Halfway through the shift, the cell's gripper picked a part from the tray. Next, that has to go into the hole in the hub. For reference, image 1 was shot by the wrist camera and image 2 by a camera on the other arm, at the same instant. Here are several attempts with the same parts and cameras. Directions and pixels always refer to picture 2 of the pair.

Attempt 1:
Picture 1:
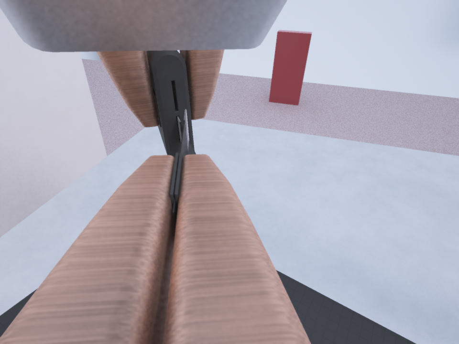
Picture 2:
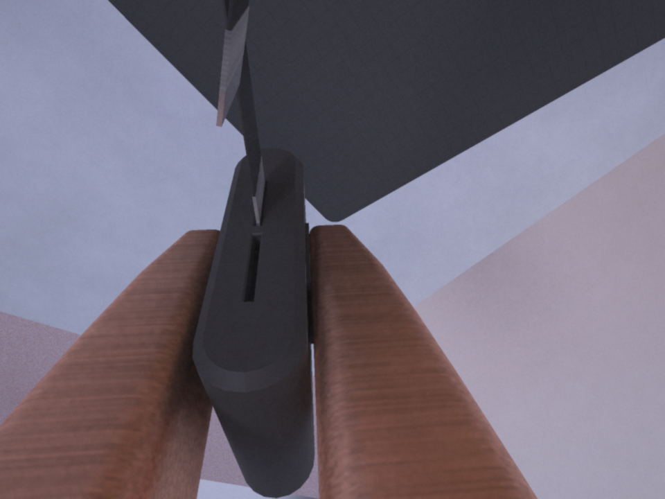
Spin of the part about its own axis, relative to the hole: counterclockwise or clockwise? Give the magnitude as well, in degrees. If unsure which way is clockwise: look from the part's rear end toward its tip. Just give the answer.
clockwise, 1 deg
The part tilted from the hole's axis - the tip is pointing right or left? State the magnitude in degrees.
left, 16 deg
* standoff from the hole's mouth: 26.0 mm

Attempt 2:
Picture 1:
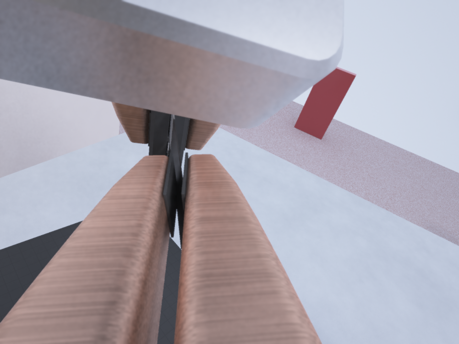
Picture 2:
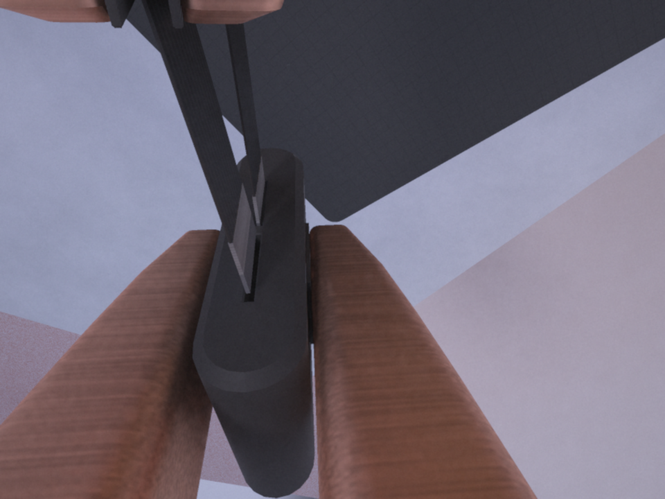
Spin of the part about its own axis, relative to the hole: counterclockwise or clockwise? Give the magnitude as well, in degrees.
counterclockwise, 1 deg
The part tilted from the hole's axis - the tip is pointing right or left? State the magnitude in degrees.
right, 5 deg
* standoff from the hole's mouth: 1.4 mm

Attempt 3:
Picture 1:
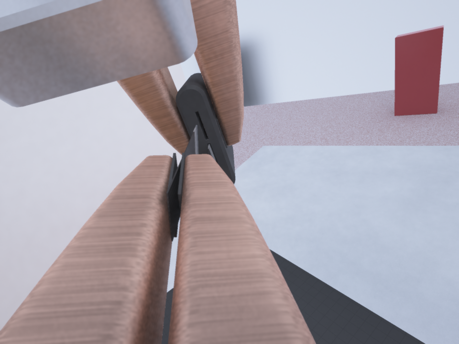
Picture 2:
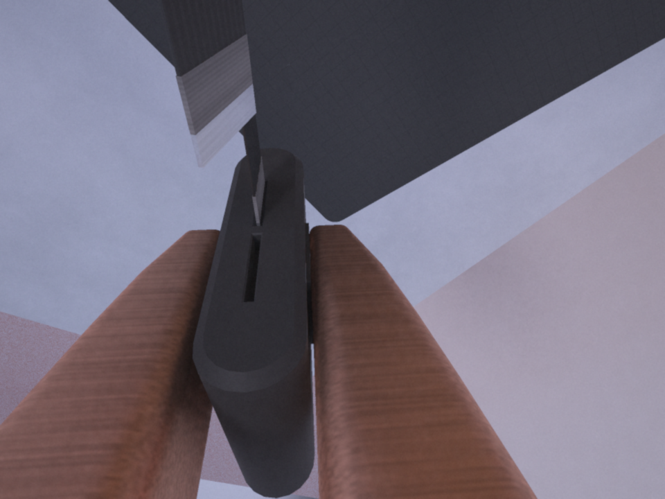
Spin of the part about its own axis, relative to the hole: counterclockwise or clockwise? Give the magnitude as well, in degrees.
clockwise, 19 deg
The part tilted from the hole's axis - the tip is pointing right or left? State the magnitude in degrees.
left, 1 deg
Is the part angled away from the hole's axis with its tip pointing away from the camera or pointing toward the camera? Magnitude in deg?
away, 2 deg
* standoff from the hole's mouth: 22.9 mm

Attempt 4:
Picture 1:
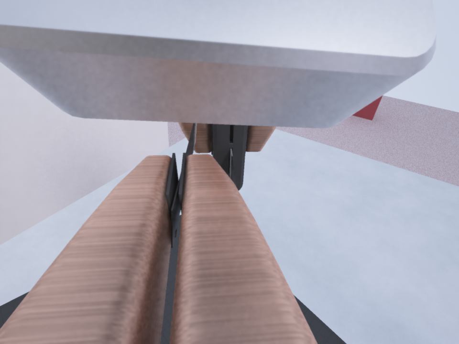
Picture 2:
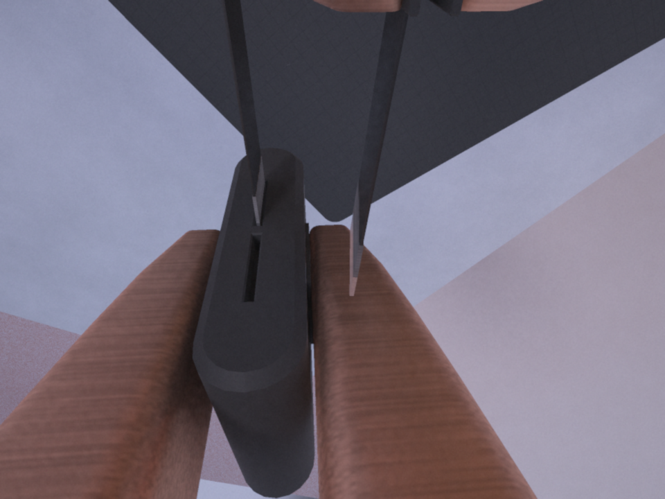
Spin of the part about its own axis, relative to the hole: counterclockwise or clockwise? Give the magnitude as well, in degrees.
clockwise, 6 deg
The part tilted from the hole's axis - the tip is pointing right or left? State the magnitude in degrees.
left, 5 deg
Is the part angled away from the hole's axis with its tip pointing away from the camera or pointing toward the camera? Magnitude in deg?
away, 2 deg
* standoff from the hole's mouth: 2.8 mm
